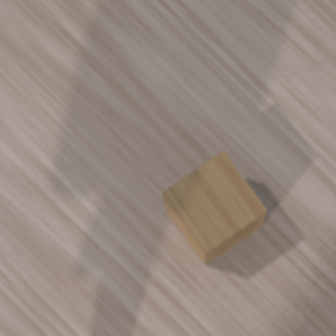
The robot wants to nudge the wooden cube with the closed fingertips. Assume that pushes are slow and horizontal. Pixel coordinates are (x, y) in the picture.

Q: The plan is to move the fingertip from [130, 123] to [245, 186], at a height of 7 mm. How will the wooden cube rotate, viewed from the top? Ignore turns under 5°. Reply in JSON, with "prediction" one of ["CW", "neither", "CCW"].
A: {"prediction": "CW"}
